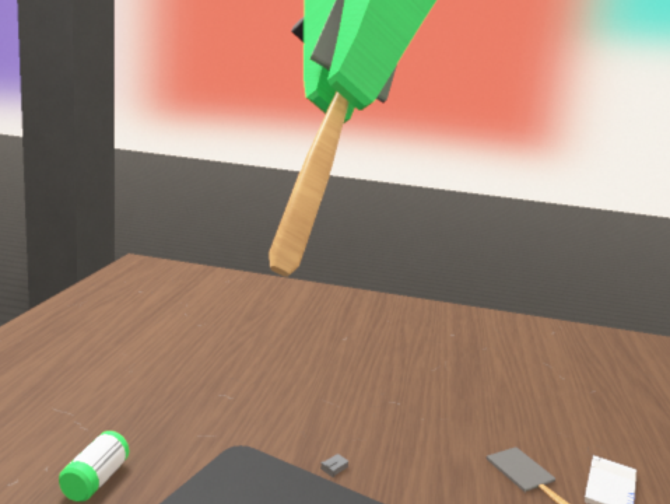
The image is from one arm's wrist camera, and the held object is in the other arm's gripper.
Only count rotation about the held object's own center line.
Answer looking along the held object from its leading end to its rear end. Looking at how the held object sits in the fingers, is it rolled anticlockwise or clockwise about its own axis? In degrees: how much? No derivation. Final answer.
Anticlockwise, 14 degrees

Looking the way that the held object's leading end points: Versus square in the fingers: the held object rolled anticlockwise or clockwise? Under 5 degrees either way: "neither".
Clockwise
